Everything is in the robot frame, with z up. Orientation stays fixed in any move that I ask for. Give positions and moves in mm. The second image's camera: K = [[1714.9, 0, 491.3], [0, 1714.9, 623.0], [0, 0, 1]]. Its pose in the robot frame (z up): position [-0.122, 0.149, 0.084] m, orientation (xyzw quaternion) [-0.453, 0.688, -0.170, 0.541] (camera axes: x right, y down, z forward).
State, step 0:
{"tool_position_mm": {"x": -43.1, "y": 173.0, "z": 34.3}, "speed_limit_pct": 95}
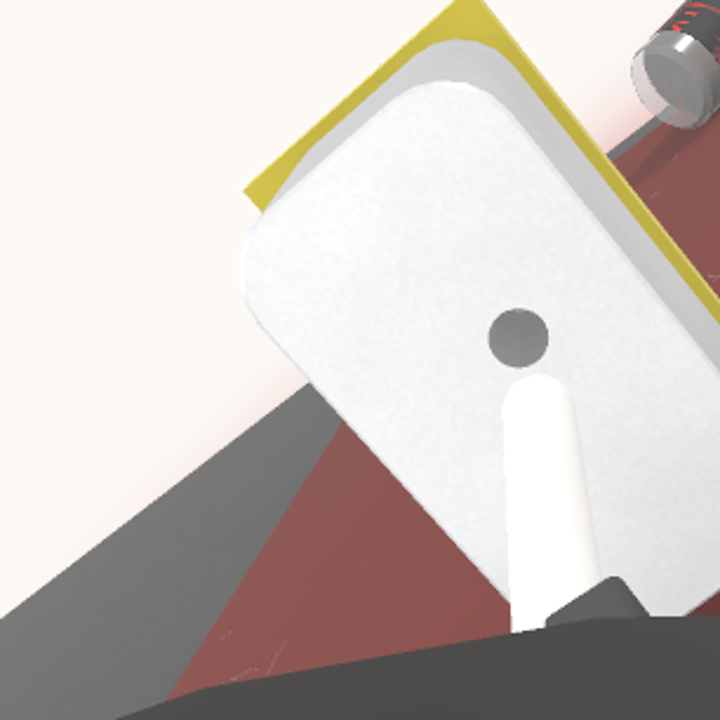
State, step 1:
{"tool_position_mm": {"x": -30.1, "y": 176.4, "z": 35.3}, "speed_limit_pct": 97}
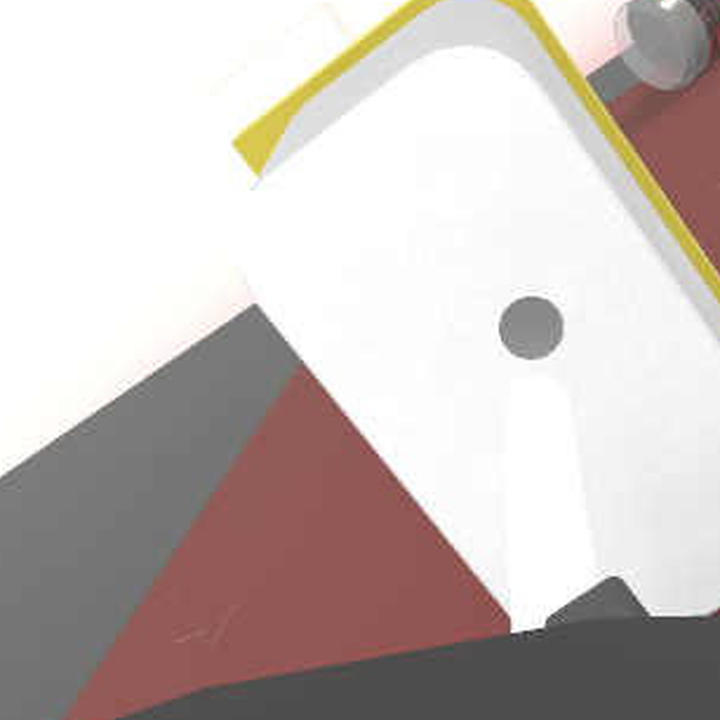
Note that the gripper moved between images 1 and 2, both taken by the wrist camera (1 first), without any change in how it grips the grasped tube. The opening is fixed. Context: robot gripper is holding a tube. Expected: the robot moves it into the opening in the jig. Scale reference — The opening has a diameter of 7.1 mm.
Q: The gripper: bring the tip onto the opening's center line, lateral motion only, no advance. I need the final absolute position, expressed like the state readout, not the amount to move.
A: {"x": -30.1, "y": 176.4, "z": 35.3}
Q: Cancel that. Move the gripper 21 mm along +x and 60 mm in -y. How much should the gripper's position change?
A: {"x": 21.0, "y": -60.0, "z": 0.0}
